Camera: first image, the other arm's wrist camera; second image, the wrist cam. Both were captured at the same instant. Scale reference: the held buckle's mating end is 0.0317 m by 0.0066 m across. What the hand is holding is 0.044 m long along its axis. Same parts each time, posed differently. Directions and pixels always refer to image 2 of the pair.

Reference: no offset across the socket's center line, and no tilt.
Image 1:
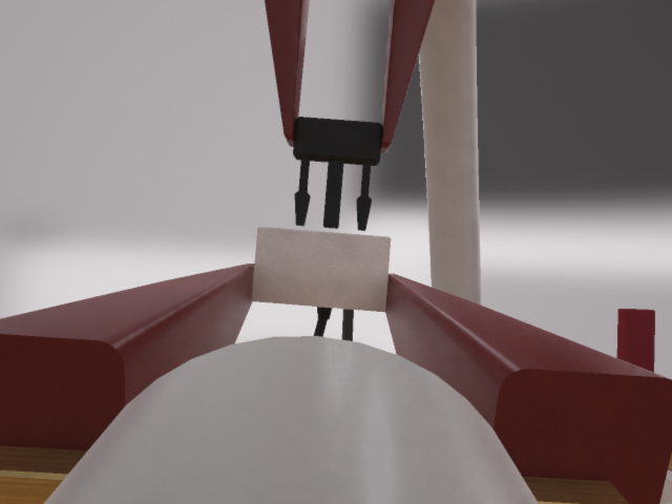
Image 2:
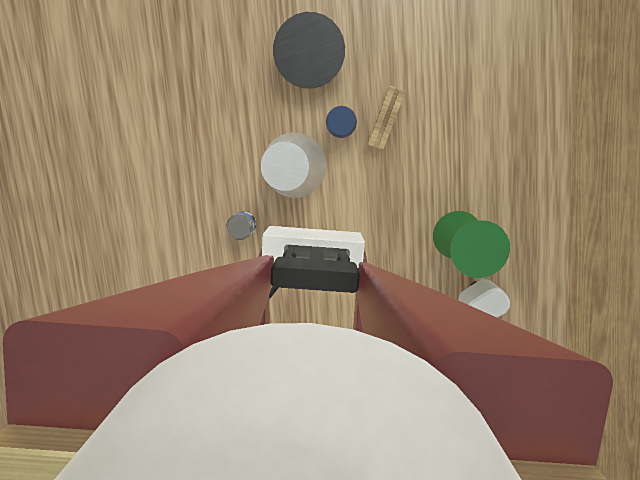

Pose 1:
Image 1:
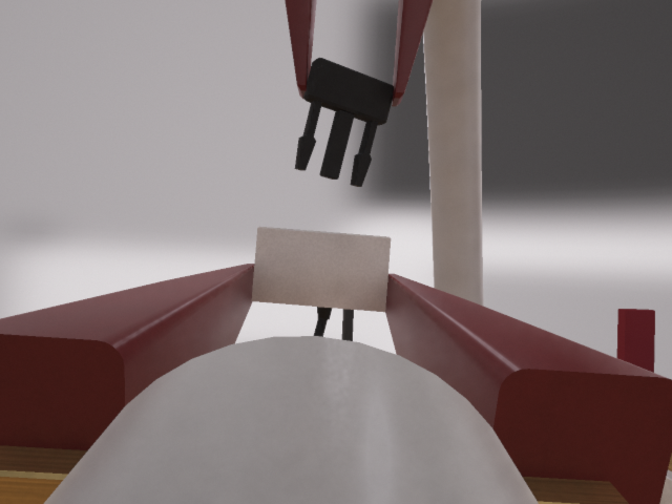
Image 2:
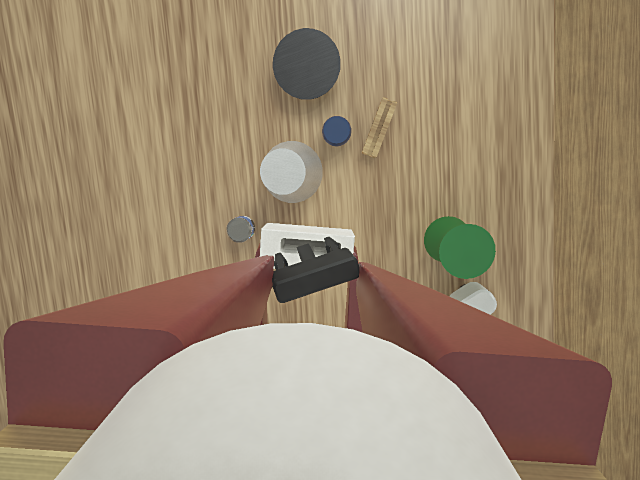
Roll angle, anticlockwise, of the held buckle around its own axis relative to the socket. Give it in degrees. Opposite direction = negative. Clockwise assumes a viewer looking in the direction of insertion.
21
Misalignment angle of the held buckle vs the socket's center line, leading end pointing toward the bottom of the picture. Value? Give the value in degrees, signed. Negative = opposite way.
-6
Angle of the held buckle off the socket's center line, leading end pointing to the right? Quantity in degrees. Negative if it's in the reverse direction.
-9
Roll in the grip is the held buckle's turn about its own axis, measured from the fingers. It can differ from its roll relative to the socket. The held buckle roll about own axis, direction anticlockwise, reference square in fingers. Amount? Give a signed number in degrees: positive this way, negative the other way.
21
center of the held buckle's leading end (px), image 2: (304, 251)
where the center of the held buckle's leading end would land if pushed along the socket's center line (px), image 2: (306, 243)

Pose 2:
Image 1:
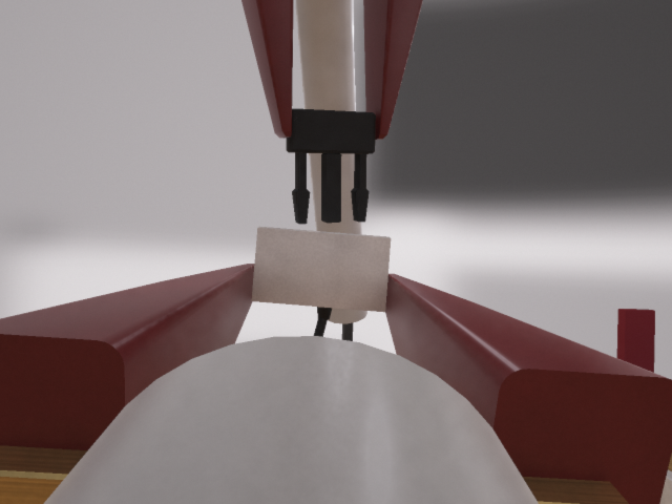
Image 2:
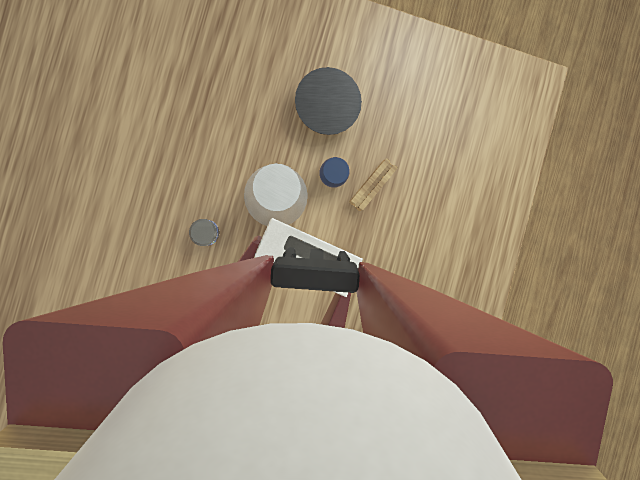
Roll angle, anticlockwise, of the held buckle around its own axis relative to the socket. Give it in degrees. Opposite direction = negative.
21
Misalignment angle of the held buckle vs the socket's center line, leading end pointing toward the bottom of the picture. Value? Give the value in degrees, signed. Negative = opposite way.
-9
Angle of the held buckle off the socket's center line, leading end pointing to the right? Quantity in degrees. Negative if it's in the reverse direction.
9
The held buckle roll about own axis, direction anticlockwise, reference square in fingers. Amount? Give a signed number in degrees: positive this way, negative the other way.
0
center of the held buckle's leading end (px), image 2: (316, 255)
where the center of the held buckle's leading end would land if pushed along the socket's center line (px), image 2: (315, 255)

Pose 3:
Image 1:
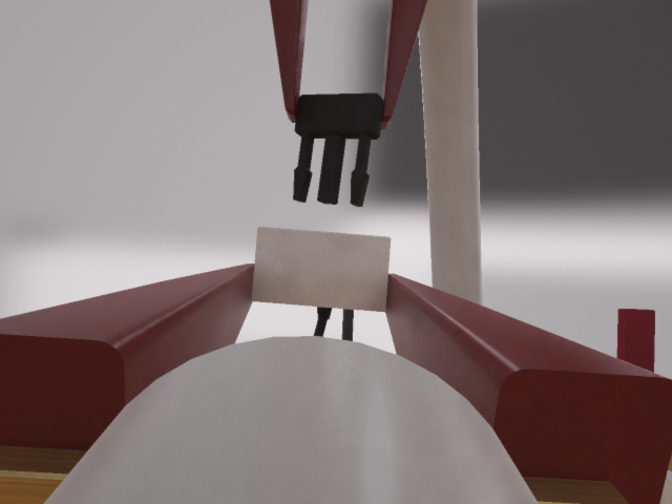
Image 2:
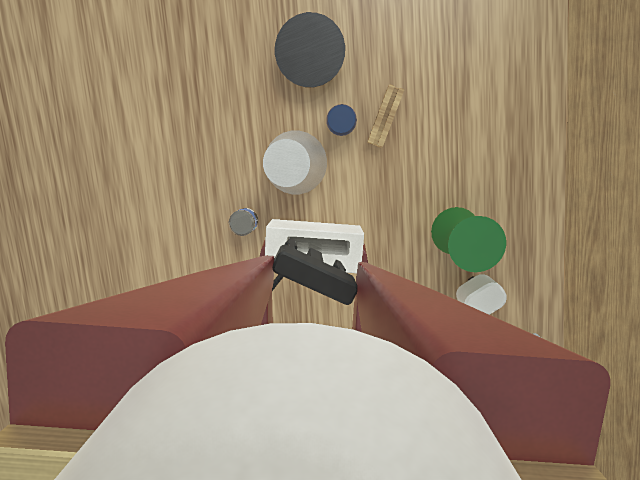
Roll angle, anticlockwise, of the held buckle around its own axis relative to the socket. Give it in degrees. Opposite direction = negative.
-22
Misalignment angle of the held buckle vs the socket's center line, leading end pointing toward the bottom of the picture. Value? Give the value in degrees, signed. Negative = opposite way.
0
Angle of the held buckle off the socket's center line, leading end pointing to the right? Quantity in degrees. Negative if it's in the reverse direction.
-3
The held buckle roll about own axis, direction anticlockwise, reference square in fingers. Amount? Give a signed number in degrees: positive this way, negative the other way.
-22
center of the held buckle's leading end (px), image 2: (312, 255)
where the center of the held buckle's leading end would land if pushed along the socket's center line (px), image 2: (313, 250)

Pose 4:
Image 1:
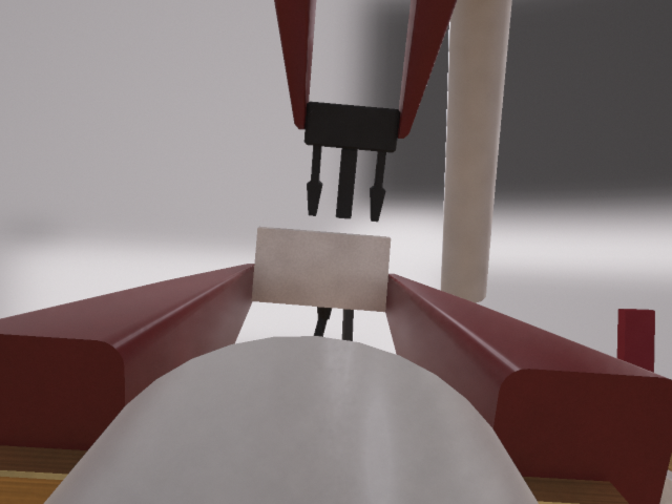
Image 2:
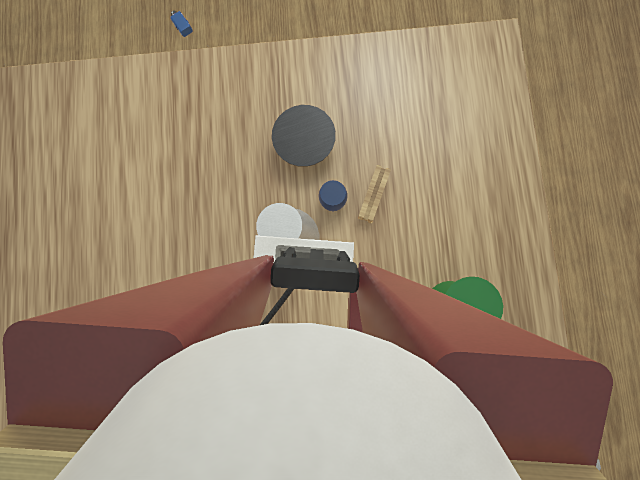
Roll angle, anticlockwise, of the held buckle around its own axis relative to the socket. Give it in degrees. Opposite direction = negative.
0
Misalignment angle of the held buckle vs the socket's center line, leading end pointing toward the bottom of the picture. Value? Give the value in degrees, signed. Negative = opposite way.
-18
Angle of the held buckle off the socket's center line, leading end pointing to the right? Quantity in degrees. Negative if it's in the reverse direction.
1
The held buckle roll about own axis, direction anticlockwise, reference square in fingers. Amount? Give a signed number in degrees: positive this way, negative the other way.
0
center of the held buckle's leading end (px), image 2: (316, 255)
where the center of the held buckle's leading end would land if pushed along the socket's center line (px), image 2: (316, 257)
